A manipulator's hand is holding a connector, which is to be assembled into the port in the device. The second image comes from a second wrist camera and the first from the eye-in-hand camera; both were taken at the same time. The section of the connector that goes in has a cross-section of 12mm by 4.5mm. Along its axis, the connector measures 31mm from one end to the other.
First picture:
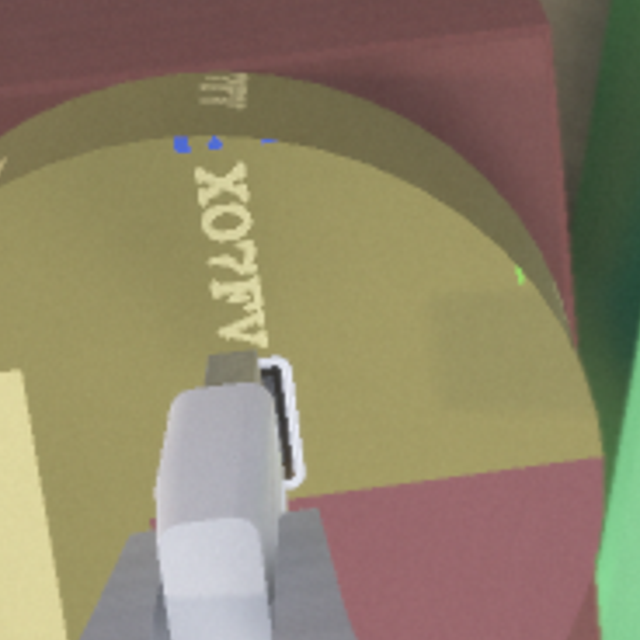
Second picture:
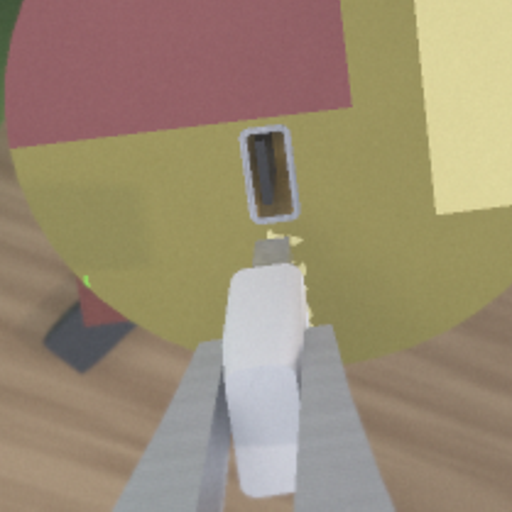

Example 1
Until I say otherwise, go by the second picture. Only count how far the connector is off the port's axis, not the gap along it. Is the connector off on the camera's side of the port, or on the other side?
the other side
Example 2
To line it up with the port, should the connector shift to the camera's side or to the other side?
the camera's side
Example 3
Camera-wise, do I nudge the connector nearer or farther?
nearer
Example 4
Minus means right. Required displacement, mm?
2 mm
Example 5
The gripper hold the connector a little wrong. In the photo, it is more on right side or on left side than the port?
Right side
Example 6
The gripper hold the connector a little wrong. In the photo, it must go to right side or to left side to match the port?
Left side
